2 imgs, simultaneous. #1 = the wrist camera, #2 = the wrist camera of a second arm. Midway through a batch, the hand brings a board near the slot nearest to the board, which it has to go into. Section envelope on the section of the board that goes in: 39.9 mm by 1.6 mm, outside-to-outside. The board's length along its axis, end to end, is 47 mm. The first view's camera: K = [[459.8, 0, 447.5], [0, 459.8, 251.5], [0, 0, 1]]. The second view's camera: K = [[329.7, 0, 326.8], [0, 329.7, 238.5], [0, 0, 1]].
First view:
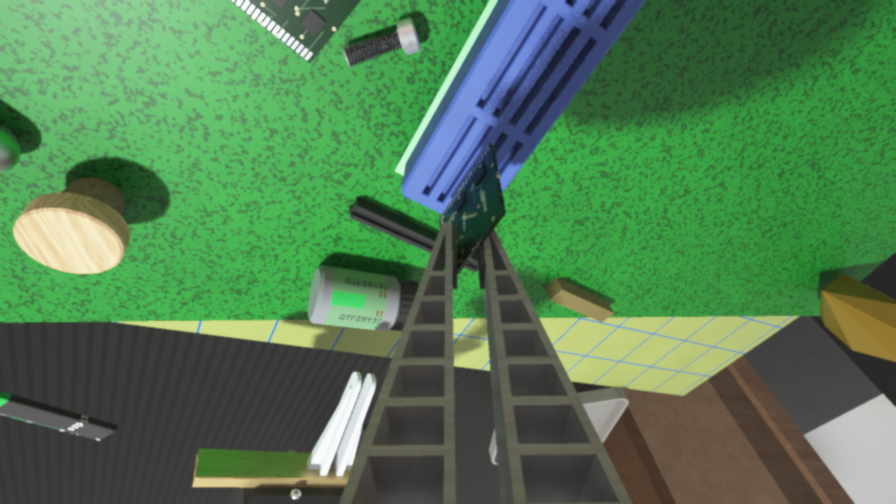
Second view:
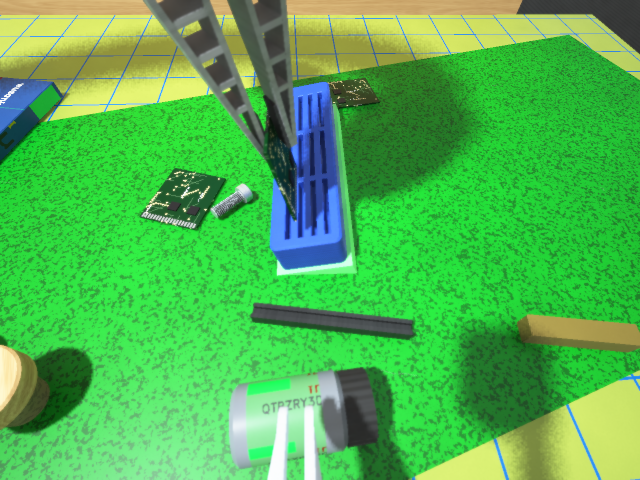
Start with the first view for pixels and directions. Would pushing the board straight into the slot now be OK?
Yes. It's lined up and straight, so slide it straight in.

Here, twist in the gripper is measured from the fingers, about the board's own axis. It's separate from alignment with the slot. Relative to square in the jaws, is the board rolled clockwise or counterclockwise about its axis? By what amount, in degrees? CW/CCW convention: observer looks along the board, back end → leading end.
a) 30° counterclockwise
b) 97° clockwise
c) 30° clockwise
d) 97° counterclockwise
c
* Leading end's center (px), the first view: (465, 182)
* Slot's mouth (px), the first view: (463, 165)
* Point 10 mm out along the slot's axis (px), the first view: (464, 177)
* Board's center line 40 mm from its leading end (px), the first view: (468, 243)
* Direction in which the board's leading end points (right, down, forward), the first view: [0.00, -0.63, 0.78]
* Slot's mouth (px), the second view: (300, 207)
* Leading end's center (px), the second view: (295, 192)
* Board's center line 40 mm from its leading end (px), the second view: (272, 134)
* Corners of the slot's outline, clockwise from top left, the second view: (298, 182), (303, 181), (303, 236), (297, 237)
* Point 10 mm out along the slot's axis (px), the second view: (296, 196)
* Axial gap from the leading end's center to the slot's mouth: 13 mm
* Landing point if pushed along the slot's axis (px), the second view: (301, 207)
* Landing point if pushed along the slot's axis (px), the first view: (464, 166)
